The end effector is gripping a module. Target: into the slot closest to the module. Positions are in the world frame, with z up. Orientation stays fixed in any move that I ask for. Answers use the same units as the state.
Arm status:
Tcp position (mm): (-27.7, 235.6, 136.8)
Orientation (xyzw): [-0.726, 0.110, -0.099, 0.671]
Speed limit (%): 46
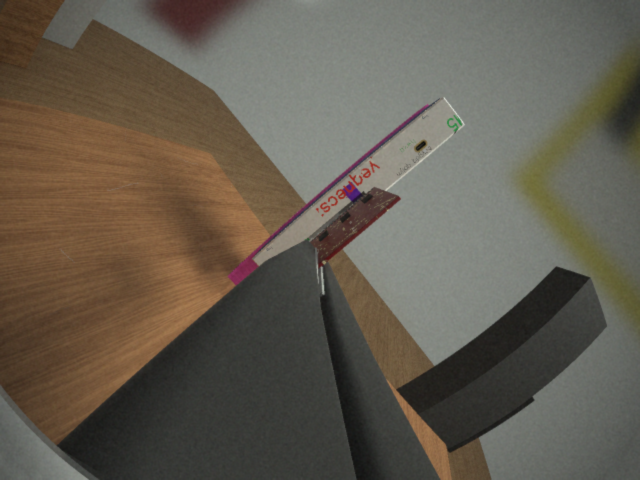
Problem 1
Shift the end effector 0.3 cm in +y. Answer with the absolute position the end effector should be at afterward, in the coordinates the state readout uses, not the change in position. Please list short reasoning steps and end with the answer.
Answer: Now at (-27.7, 235.6, 136.8)
Move by (0.0, 3.0, 0.0)
x: -27.7 + 0.0 = -27.7
y: 235.6 + 3.0 = 238.6
z: 136.8 + 0.0 = 136.8
Answer: (-27.7, 238.6, 136.8)
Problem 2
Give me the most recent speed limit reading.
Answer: 46%
